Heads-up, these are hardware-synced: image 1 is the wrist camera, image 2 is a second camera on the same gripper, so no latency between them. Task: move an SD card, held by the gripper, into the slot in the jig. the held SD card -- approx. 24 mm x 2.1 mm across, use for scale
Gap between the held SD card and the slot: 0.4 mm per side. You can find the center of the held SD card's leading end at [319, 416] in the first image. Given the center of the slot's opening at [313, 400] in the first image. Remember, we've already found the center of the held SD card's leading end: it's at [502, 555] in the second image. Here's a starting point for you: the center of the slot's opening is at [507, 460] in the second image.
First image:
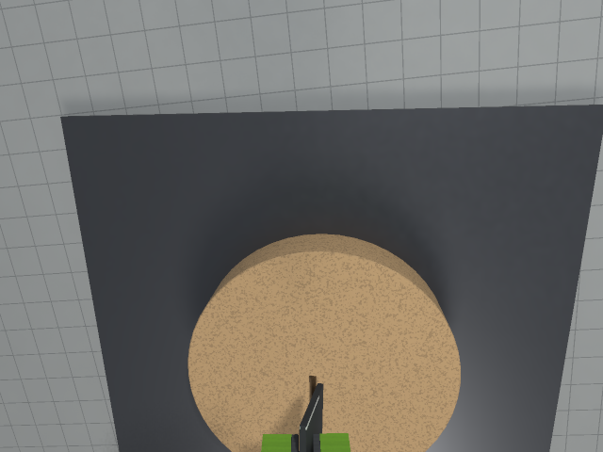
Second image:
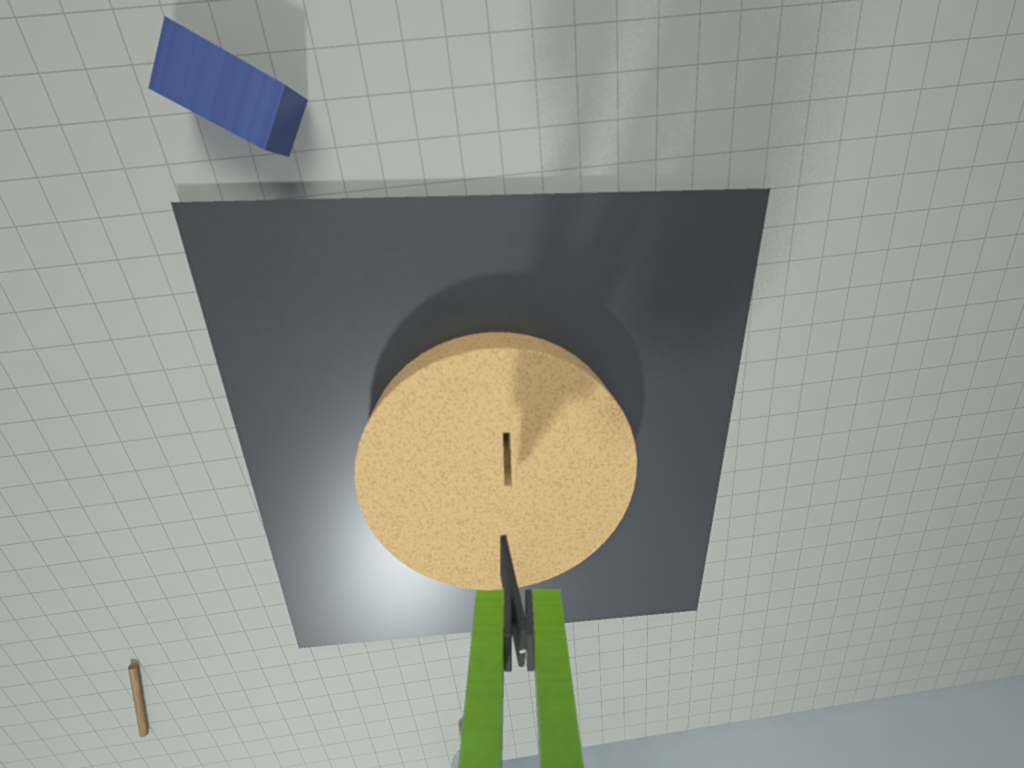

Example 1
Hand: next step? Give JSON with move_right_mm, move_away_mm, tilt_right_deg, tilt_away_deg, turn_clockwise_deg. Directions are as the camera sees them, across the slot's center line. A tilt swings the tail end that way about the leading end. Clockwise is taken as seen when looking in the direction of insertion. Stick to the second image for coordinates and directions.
{"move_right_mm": 5.8, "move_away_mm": -18.8, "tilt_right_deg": -6, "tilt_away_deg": -15, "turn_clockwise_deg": -1}
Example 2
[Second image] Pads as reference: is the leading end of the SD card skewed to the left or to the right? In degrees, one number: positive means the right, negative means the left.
-11
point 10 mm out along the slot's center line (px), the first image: [311, 416]
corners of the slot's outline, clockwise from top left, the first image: [309, 376], [316, 376], [316, 424], [310, 424]
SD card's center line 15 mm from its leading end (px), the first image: [312, 437]
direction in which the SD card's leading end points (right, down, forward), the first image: [0.20, -0.04, 0.98]
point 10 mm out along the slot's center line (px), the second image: [509, 473]
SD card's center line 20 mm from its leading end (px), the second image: [514, 610]
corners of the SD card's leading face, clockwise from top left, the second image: [500, 534], [506, 533], [505, 573], [499, 574]
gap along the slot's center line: 32.3 mm
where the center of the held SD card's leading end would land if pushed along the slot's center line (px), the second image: [497, 499]
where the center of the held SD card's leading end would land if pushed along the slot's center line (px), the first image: [323, 363]
